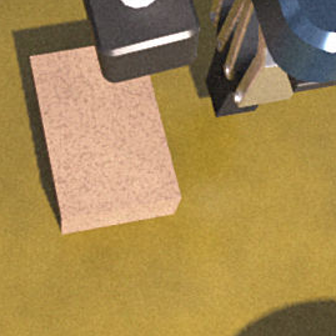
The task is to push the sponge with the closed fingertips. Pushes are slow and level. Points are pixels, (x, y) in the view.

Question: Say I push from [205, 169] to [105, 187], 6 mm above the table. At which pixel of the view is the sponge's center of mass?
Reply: [101, 134]

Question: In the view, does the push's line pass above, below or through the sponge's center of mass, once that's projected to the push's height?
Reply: Below it

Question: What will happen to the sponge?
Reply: It slides, and turns clockwise by about 35° (seen from above).
